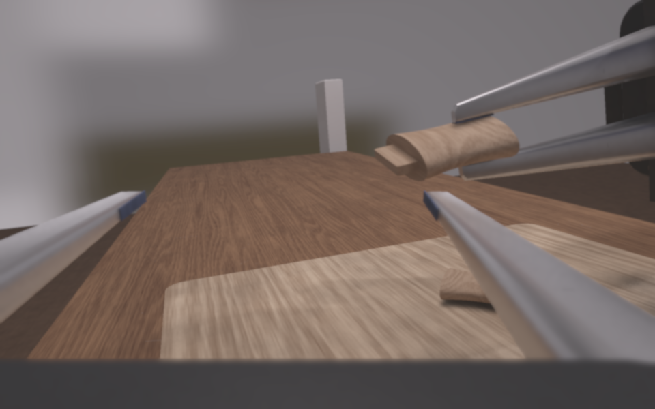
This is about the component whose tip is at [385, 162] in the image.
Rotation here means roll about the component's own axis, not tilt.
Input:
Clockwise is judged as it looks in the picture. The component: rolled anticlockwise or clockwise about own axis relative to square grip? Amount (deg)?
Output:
14° clockwise

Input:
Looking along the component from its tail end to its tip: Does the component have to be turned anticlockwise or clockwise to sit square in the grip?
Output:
clockwise

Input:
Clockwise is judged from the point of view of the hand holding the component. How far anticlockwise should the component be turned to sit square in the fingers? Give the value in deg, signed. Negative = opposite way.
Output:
-14

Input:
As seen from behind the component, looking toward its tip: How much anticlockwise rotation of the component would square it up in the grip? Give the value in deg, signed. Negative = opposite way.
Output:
-14
